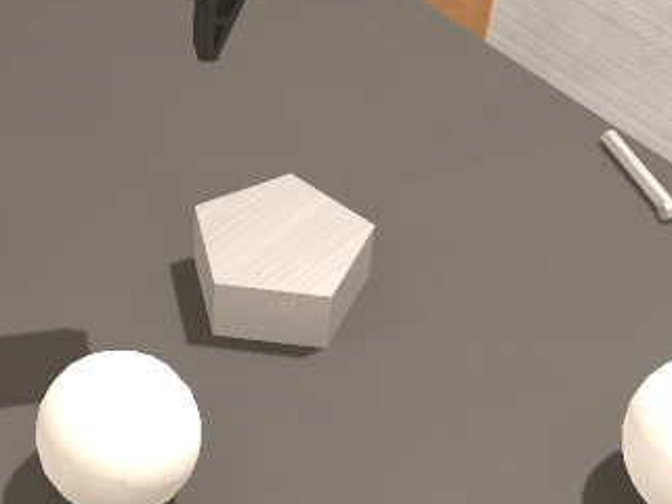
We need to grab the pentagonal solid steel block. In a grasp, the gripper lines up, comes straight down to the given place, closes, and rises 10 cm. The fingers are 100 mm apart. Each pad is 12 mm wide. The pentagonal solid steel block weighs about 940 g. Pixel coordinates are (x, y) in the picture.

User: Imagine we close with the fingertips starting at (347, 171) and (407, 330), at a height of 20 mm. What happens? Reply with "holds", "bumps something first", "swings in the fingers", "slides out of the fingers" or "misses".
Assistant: slides out of the fingers
